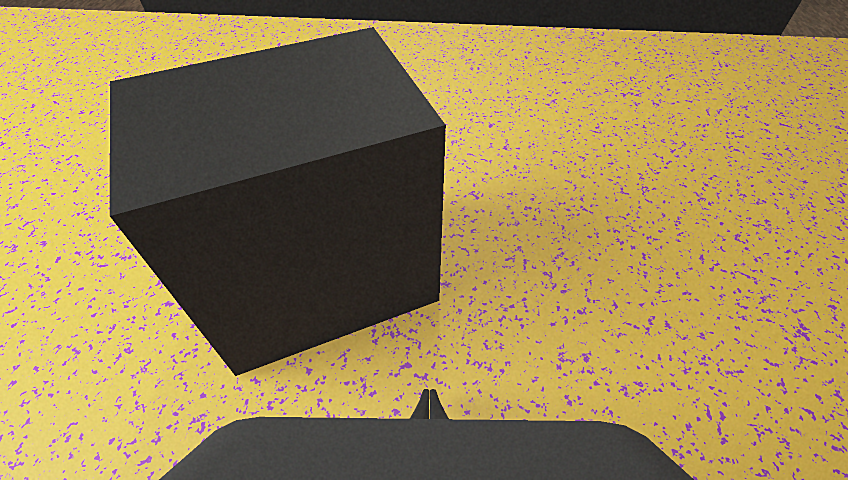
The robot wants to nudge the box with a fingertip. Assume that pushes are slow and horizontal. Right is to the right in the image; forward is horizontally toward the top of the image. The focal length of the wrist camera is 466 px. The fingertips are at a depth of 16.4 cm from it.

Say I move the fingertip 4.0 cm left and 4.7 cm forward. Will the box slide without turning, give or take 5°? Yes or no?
Yes

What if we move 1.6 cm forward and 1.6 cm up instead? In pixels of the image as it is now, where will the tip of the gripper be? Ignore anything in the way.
(429, 334)

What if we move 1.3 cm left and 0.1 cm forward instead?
(392, 394)

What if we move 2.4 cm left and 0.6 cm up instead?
(358, 390)
